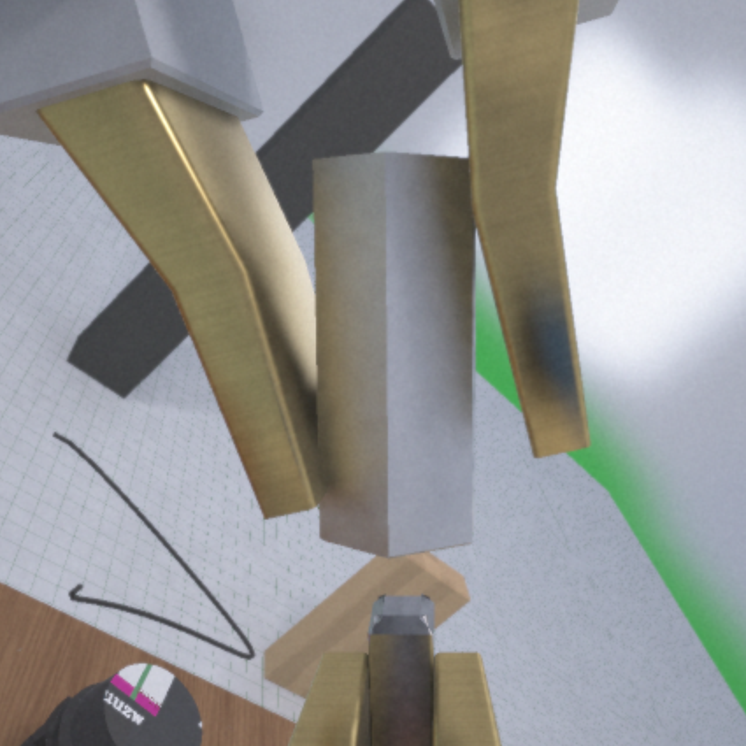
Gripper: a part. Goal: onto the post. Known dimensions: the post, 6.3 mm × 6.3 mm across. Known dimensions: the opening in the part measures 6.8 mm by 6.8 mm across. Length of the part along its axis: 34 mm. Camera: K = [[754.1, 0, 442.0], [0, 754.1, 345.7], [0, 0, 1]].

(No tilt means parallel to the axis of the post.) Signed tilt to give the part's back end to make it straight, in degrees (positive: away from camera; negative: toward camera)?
-4°

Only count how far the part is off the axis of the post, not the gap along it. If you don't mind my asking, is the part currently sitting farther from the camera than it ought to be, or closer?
closer

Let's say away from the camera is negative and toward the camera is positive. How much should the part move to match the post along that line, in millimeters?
-2.3 mm

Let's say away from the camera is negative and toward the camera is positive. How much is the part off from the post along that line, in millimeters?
+2.3 mm

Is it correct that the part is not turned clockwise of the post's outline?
No

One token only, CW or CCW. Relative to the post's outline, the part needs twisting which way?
CCW

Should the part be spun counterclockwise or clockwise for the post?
Counterclockwise
